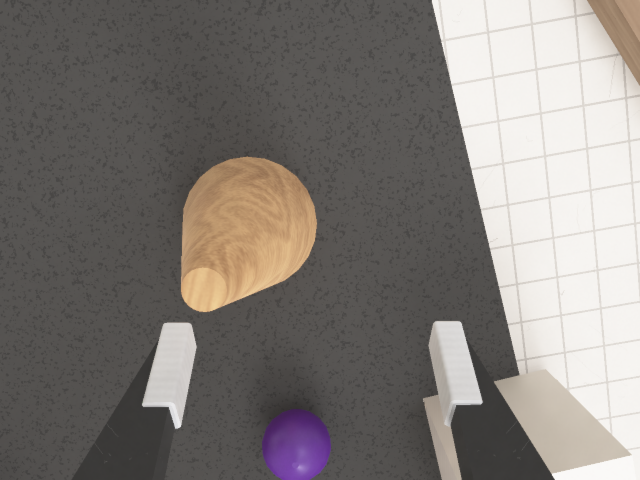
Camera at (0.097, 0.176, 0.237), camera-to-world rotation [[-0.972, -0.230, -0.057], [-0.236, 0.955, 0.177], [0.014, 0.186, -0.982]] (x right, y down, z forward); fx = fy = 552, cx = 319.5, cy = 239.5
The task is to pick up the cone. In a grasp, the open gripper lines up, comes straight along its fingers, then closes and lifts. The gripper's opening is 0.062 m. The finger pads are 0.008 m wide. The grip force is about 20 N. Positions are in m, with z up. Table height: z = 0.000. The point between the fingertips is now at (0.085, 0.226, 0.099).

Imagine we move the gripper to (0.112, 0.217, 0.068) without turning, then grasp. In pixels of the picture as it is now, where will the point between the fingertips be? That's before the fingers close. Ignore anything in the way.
(234, 254)

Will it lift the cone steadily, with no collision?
Yes.

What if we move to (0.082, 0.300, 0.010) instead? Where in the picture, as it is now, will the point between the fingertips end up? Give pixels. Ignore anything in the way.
(282, 418)

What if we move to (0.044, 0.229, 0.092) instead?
(451, 366)

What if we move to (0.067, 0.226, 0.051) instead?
(363, 297)

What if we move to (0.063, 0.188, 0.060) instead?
(406, 196)

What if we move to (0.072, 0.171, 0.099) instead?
(418, 141)

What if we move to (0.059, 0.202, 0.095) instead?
(429, 265)

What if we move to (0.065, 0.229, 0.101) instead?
(385, 362)

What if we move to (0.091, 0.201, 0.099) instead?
(315, 238)
